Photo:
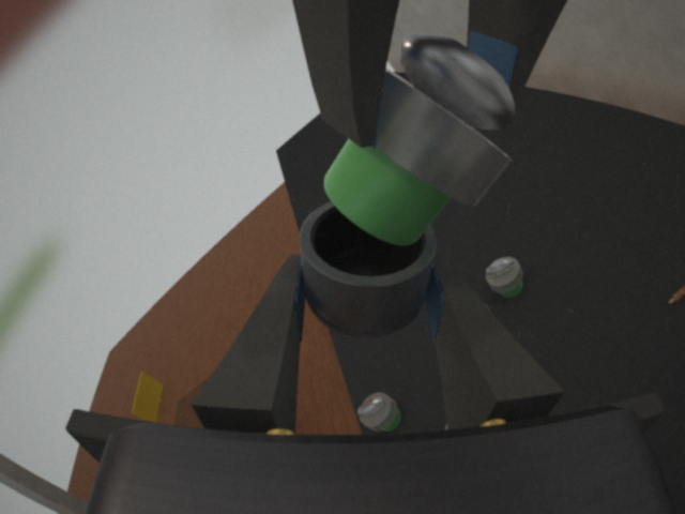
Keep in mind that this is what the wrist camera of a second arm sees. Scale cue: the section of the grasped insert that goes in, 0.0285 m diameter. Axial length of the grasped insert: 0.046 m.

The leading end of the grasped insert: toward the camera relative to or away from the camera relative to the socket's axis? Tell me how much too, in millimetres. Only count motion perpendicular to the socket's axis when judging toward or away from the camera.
0 mm
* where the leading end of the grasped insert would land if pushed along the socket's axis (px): (368, 234)
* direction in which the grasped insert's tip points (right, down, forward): [-0.52, 0.72, 0.47]
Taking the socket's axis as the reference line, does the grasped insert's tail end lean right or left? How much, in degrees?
30° right
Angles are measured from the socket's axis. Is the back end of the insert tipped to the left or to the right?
right
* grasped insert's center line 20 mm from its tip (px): (415, 145)
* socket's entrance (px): (368, 233)
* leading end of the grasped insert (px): (370, 209)
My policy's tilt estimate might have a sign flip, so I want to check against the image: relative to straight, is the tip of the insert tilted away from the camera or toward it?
The tip is tilted toward the camera.
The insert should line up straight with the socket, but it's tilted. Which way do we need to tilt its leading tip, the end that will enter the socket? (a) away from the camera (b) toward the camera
a
